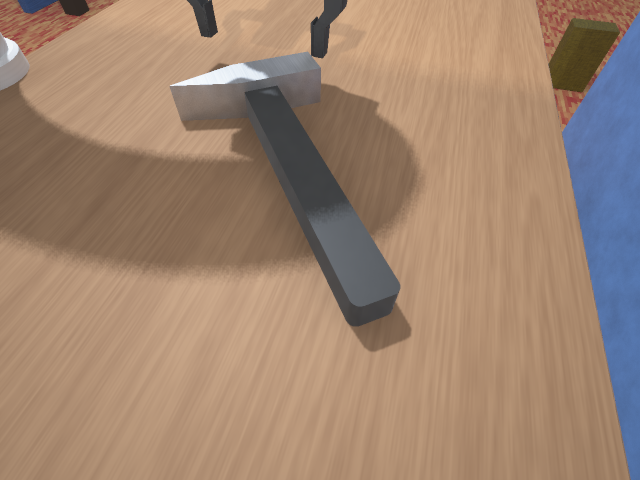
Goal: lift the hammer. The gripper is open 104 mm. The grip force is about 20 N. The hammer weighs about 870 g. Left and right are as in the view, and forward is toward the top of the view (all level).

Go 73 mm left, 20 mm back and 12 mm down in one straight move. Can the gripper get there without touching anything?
No.
